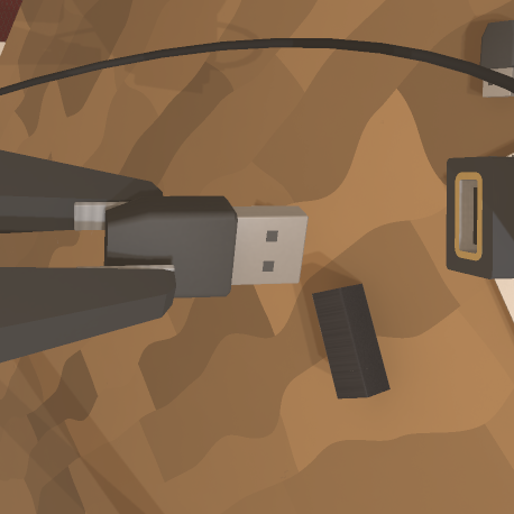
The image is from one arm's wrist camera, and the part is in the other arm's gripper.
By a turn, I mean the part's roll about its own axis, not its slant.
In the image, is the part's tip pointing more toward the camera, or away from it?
Away

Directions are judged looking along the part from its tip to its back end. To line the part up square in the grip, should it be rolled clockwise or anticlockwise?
Anticlockwise

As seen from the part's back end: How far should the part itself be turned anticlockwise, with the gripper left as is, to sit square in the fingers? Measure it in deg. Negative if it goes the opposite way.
-27
